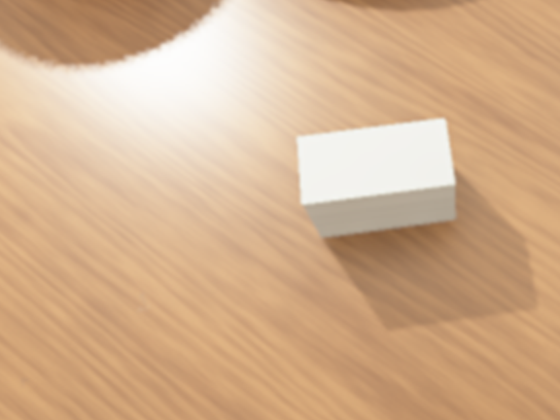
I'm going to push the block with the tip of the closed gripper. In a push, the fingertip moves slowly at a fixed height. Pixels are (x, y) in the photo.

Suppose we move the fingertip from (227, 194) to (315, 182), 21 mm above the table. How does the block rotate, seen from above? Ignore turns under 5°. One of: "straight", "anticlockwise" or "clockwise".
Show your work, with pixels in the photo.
In the photo, it goes mostly right.
The center of mass is at (380, 180). Projected to the push's height, it's at (378, 173).
The push's line passes through the center of mass.
Pushing right, through the center of mass, slides it with almost no turn.
Answer: straight
